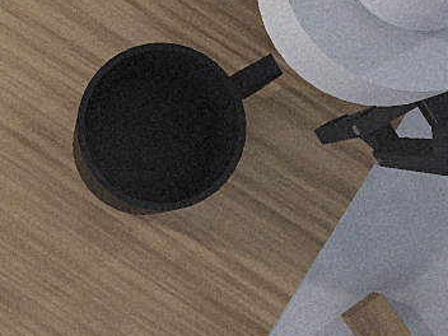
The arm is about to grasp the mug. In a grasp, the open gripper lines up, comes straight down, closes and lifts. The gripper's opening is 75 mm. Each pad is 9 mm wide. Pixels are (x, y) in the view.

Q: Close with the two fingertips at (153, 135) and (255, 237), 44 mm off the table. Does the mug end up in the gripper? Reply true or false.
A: true
